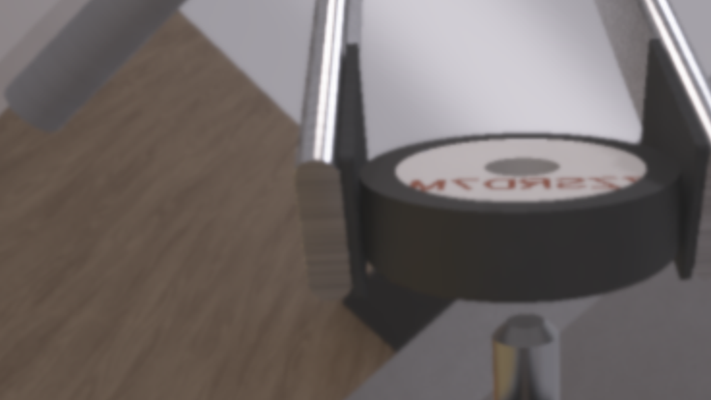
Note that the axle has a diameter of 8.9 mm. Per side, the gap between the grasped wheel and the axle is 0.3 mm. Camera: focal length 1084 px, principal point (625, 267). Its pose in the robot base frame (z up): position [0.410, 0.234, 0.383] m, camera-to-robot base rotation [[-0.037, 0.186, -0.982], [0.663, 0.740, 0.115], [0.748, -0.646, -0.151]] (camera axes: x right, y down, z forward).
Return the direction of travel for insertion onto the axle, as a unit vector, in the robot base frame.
[-0.15, 0.73, -0.67]

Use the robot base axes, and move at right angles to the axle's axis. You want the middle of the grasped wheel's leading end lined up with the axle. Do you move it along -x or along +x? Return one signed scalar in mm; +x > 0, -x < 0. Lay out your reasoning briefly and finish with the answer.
Move right ≈ 0.0 mm, along [-0.13, 0.66, 0.74]
Move farther from the camera ≈ 0.0 mm, along [-0.98, -0.20, 0.00]
x: 0.0 × -0.13 + 0.0 × -0.98 = 0.0 mm
So: 0.0

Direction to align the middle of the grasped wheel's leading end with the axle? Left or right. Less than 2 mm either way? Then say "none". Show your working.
Leading end at (523, 249), axle at (525, 320)
Gap along the axis ≈ 10.0 mm
Pushed straight on, it lands at (525, 320)
Its miss has a component of 0.0 px left
Scale that way ≈ 7.56 px/mm
Offset = 0.0 / 7.56 = 0.0 mm
So: none

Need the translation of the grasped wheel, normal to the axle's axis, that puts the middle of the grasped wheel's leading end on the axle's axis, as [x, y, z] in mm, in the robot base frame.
[0.0, 0.0, 0.0]

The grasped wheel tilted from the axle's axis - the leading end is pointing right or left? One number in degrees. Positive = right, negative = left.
0
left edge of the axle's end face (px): (505, 321)
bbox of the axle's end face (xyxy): [506, 313, 544, 328]
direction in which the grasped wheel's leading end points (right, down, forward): [-0.01, 0.94, 0.33]
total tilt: 0°
